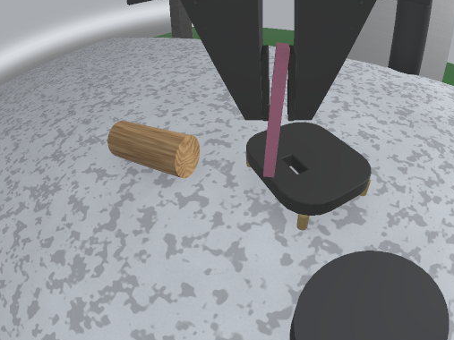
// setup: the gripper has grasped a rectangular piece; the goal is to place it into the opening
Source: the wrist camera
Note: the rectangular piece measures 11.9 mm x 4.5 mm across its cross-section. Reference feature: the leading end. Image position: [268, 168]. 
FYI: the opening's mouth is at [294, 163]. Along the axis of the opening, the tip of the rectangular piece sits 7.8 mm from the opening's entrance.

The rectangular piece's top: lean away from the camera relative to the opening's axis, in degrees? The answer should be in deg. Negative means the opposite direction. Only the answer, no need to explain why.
4
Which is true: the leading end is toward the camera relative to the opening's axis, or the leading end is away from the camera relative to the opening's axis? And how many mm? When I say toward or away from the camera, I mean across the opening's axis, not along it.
Toward, 13.5 mm
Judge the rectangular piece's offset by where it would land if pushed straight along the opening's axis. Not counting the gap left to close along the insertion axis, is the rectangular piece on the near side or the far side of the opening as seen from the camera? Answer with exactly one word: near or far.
near
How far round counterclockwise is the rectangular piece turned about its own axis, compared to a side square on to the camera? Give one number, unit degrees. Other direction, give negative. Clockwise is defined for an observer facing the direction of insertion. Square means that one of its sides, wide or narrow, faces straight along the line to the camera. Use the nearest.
2
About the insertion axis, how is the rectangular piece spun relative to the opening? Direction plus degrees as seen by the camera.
CW 32°
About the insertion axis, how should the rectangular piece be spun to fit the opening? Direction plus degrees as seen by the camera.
CCW 32°
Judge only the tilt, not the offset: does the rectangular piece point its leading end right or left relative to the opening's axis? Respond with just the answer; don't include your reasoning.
Left
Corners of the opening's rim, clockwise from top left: [281, 158], [291, 154], [308, 169], [297, 173]
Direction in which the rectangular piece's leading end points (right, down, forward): [-0.11, 0.86, 0.50]
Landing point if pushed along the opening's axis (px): [269, 181]
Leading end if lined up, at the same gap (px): [295, 150]
